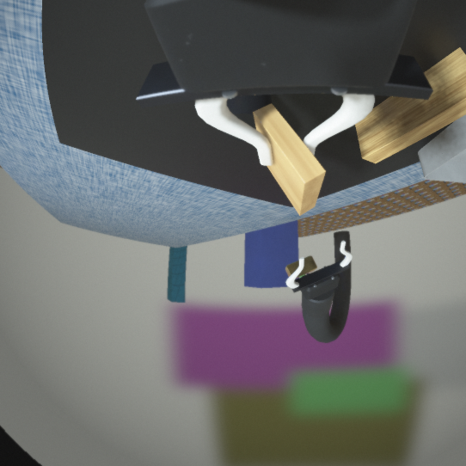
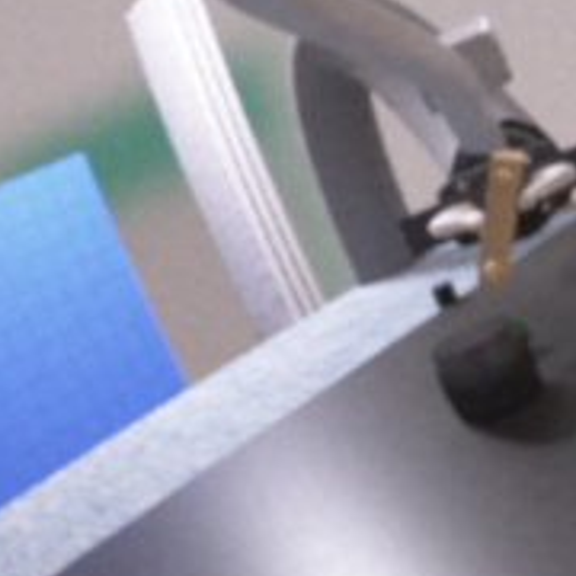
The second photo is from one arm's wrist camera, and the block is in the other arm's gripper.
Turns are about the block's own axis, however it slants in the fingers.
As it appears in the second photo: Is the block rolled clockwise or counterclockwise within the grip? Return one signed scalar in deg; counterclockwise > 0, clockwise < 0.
-30
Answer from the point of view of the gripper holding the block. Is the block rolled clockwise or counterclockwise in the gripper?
counterclockwise
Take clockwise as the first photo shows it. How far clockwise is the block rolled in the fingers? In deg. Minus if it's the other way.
-30
